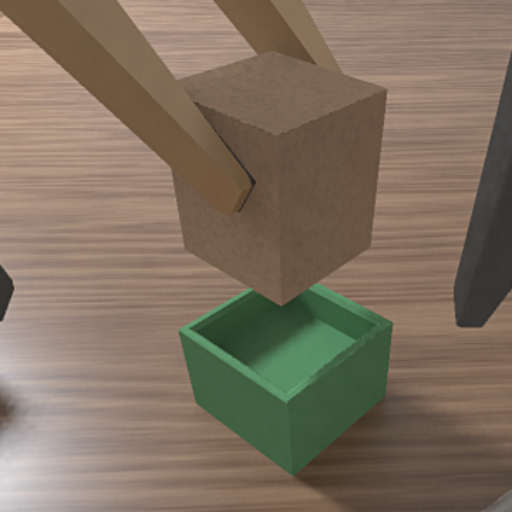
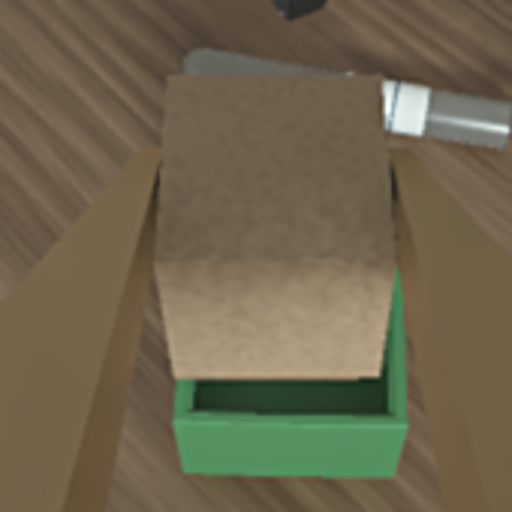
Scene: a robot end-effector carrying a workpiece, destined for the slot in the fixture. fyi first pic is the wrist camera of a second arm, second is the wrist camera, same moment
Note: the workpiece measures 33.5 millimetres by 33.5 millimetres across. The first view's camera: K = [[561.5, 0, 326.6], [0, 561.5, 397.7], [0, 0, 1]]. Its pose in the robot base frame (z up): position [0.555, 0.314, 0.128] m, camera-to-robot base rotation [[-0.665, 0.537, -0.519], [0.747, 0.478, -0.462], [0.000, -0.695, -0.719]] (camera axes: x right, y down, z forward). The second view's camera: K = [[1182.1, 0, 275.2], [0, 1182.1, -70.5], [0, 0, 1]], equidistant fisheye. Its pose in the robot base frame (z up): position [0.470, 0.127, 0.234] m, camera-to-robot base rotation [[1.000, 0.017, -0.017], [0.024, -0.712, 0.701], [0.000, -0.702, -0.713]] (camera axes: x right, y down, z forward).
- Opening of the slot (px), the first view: (286, 325)
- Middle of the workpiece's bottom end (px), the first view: (278, 248)
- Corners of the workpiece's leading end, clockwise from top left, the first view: (184, 249), (276, 202), (370, 247), (281, 306)
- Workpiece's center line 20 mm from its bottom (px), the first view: (276, 172)
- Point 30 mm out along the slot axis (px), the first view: (279, 225)
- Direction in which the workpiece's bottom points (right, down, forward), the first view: [-0.04, 0.68, 0.74]
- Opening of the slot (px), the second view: (292, 322)
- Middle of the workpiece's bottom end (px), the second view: (276, 291)
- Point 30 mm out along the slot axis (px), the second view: (294, 245)
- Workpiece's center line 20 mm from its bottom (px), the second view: (275, 229)
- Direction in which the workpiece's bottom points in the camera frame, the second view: [0.01, 0.73, 0.68]
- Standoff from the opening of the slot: 20.9 mm
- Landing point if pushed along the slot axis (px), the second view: (276, 341)
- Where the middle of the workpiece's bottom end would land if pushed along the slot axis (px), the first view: (283, 314)
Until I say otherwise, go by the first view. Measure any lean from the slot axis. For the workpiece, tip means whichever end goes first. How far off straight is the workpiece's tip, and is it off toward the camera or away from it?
2°, away from the camera
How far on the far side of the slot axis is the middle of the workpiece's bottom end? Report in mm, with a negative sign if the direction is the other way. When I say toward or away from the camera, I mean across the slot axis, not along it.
4.9
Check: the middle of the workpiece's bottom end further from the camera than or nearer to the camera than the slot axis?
Further
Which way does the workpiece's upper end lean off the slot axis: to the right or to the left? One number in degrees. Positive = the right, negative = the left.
2
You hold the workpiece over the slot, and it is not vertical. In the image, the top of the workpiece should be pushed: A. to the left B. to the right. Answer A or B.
A
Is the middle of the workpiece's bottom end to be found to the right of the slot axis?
No
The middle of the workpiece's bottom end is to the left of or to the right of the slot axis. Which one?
Left
